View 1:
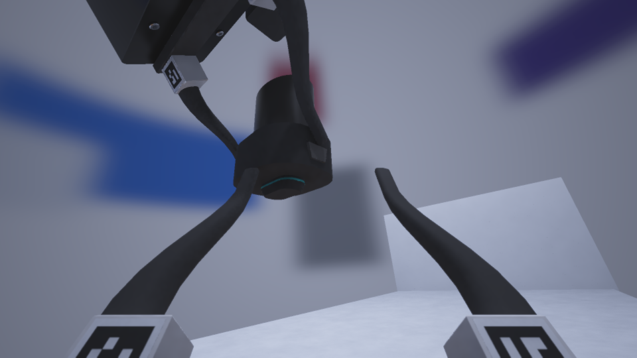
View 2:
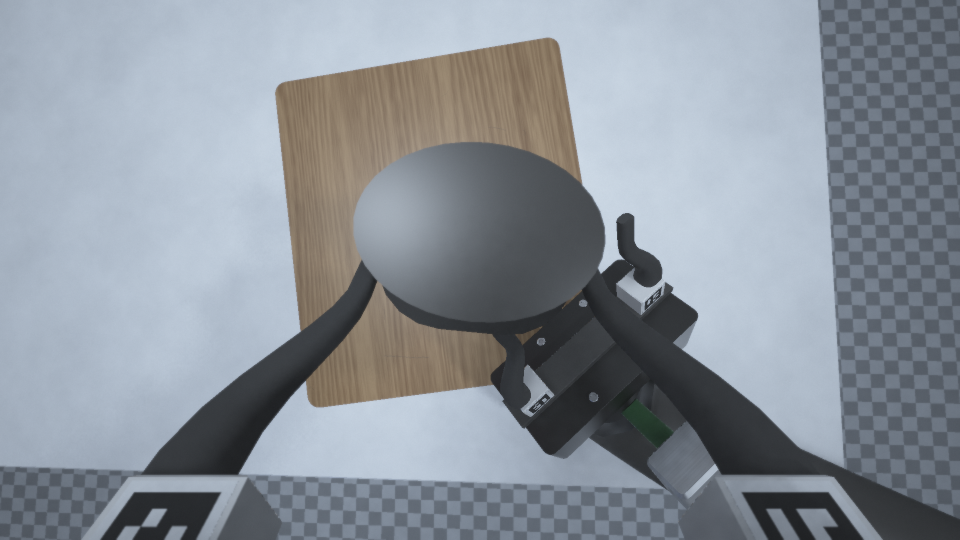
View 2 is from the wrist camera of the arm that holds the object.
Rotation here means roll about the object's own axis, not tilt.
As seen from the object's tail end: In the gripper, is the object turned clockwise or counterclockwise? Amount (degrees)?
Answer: 5 deg clockwise
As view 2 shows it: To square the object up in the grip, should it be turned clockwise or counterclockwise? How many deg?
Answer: 5 deg counterclockwise
